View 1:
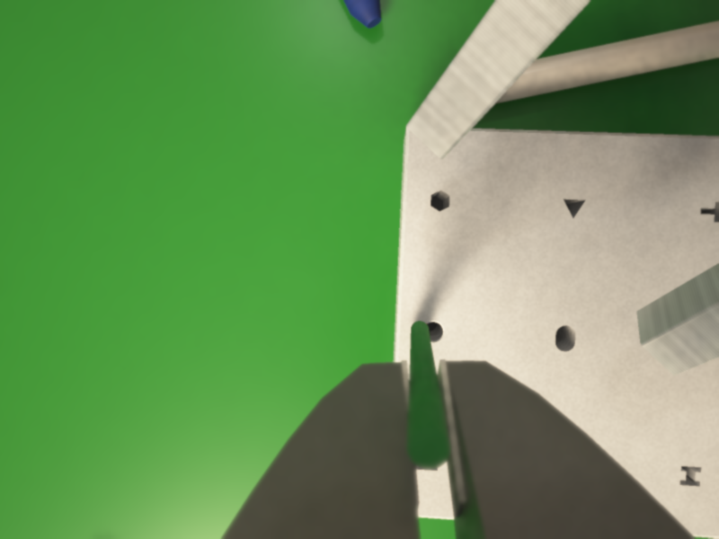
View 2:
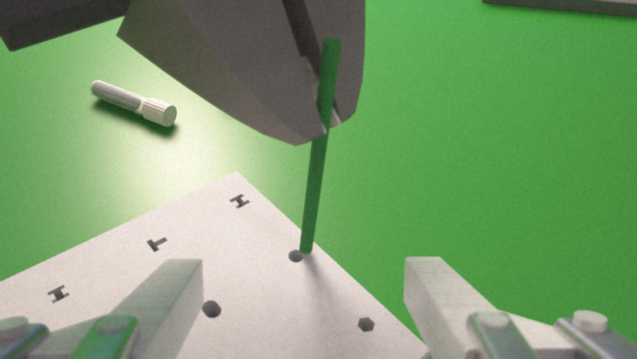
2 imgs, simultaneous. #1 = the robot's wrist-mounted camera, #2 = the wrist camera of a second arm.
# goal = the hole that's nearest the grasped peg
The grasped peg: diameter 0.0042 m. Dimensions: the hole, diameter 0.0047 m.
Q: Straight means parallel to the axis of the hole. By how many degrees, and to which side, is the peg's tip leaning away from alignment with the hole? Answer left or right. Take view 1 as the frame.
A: 3.1 degrees, right
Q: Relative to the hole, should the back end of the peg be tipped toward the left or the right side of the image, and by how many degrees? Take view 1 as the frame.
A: Toward the right side, 3.1 degrees
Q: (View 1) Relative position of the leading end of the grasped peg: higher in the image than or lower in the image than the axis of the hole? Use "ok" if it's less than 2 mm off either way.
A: ok
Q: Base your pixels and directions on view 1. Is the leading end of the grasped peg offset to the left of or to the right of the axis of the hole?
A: Left
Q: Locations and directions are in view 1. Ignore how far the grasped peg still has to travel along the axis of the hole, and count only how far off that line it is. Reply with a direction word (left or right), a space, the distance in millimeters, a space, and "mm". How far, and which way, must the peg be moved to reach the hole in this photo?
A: right 3.3 mm
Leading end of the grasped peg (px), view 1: (419, 329)
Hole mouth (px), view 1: (433, 331)
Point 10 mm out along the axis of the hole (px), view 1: (437, 339)
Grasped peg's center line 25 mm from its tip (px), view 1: (421, 352)
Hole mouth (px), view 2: (296, 256)
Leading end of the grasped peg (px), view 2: (305, 249)
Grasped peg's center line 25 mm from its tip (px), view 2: (313, 188)
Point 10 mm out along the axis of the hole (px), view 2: (297, 234)
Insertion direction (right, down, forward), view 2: [-0.06, 0.74, 0.67]
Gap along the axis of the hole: 1.4 mm
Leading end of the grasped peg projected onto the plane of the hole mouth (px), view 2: (305, 252)
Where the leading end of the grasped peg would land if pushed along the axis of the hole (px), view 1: (419, 328)
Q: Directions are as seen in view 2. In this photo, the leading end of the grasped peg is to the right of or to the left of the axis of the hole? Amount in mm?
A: Right, 2.9 mm
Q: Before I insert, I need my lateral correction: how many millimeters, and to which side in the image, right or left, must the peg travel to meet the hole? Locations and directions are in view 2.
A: 2.9 mm, left
